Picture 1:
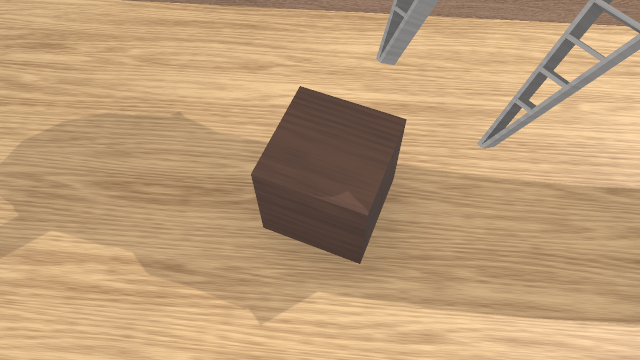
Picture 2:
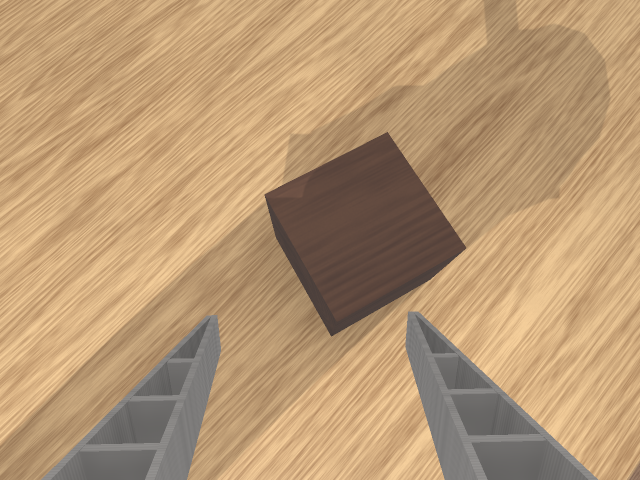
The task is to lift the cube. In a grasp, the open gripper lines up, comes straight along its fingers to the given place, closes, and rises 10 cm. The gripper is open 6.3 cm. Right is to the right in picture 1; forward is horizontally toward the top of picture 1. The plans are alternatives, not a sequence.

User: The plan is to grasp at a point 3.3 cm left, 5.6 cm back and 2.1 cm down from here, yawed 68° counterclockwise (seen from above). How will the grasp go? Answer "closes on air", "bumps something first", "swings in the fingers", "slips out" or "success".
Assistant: slips out

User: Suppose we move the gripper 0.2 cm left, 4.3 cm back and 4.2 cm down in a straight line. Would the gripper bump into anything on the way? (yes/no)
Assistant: yes
